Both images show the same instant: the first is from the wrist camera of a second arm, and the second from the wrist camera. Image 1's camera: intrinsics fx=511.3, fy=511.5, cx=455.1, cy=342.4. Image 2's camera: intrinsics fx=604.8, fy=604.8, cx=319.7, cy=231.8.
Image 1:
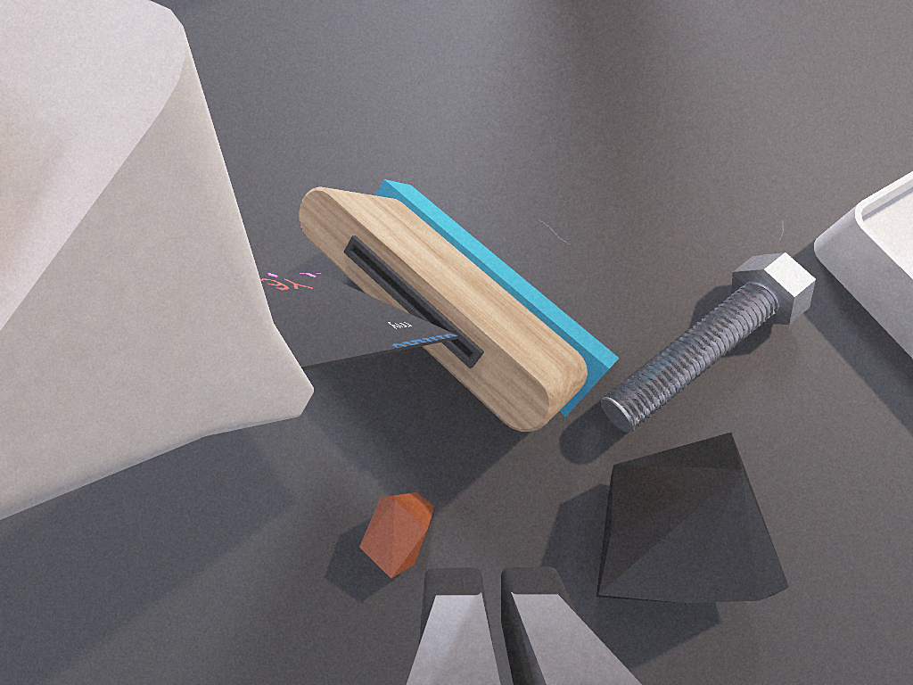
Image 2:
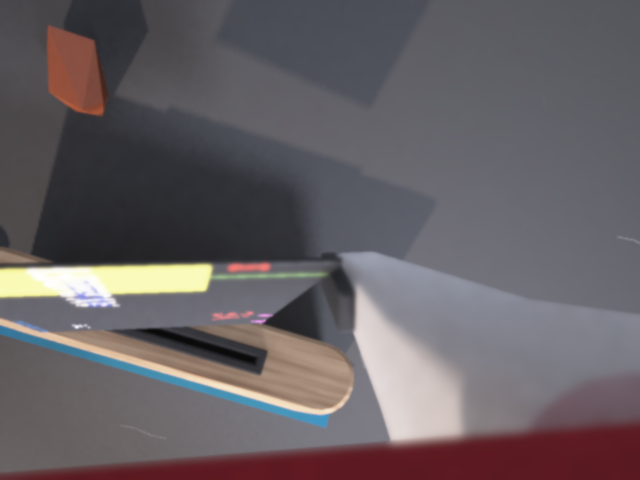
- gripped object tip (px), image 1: (384, 303)
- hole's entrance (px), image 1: (408, 299)
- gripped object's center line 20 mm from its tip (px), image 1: (338, 307)
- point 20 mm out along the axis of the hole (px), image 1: (372, 305)
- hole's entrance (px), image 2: (160, 332)
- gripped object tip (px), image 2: (155, 326)
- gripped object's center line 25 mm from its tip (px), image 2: (151, 316)
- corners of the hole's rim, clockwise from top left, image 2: (64, 300), (255, 356), (253, 363), (61, 307)
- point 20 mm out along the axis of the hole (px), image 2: (151, 324)
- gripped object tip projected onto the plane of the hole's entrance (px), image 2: (161, 331)
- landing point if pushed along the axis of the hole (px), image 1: (408, 300)
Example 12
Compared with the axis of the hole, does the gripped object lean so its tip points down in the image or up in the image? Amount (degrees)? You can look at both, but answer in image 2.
1.3° up
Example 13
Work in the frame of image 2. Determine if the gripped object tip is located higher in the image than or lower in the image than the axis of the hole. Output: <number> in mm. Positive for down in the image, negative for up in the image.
-0.3
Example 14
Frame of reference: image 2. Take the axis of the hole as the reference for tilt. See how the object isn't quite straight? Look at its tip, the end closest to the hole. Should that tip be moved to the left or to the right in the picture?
Right
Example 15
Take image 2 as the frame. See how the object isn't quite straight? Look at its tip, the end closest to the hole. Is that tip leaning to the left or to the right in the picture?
Left
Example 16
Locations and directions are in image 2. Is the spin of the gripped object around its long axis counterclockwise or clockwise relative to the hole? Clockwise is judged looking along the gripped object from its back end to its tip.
counterclockwise
